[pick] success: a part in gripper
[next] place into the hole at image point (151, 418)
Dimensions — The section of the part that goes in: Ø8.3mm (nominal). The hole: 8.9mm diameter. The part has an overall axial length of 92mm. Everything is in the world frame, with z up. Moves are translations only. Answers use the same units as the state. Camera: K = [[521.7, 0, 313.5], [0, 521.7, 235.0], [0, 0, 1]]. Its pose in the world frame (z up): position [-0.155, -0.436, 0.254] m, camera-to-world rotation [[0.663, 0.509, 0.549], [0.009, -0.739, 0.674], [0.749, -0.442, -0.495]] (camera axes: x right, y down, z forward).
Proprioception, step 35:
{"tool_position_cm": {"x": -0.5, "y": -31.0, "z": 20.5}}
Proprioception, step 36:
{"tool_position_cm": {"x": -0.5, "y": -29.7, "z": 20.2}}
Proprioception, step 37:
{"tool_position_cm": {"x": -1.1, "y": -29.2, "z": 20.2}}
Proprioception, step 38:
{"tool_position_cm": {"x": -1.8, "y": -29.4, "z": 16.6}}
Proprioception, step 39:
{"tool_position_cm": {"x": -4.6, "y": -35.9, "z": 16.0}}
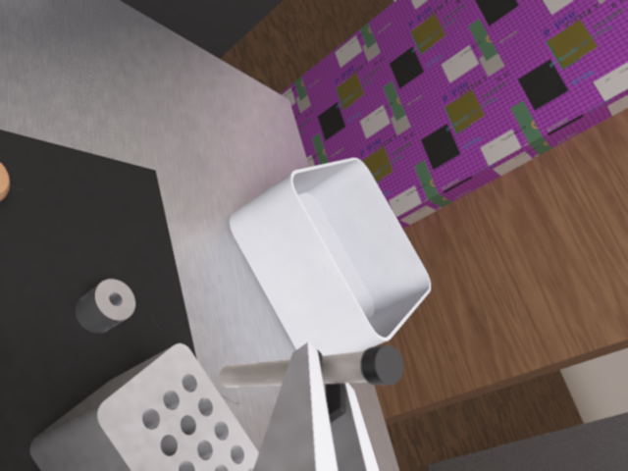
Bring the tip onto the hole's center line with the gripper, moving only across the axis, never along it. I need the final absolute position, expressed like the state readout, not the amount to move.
{"x": -4.8, "y": -36.5, "z": 16.0}
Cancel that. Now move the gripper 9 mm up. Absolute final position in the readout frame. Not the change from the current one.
{"x": -4.6, "y": -35.9, "z": 16.9}
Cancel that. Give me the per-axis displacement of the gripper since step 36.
{"x": -4.1, "y": -6.2, "z": -4.2}
